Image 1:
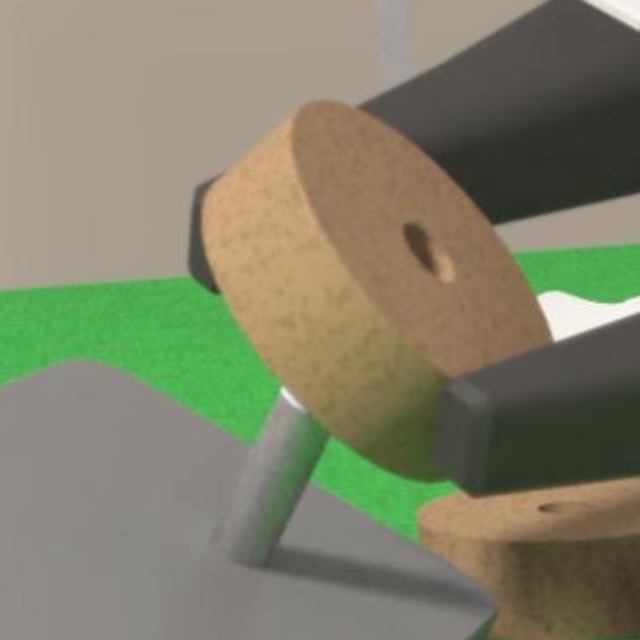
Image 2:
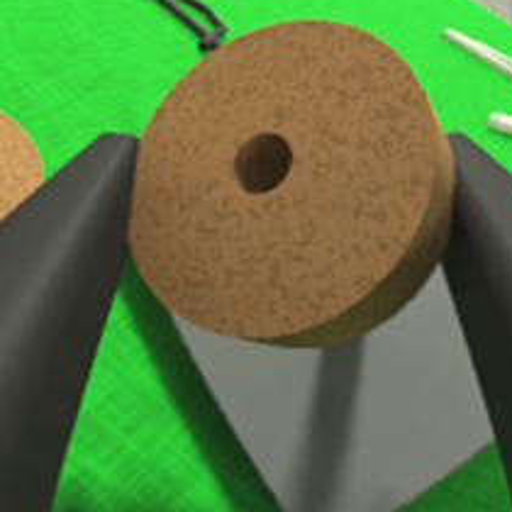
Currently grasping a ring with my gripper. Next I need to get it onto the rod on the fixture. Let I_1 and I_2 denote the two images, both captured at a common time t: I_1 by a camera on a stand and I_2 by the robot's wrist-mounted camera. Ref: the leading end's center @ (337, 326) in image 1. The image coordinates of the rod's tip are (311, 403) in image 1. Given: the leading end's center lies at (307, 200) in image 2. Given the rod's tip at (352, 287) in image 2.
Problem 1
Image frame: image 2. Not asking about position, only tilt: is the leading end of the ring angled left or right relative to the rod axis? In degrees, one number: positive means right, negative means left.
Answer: +21

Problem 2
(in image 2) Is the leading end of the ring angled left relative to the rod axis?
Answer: no

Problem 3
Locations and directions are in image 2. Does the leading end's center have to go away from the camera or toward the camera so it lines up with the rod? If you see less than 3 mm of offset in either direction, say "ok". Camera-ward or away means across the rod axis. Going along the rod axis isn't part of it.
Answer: toward

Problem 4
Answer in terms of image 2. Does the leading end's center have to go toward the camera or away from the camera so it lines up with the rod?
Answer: toward

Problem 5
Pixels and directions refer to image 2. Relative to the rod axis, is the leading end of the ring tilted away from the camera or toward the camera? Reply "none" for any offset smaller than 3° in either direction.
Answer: away

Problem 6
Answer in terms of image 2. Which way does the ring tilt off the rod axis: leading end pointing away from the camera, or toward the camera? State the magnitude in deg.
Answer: away, 11°
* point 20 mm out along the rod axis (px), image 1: (386, 250)
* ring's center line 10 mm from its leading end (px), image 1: (403, 272)
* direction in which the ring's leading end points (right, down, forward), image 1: [-0.70, 0.61, 0.37]
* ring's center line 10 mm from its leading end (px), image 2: (275, 174)
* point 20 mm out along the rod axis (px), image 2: (361, 226)
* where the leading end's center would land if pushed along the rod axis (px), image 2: (308, 240)
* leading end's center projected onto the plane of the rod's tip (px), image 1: (289, 425)

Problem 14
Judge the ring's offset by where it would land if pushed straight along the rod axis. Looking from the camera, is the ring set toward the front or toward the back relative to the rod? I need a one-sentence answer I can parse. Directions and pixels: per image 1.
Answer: It is set toward the front.
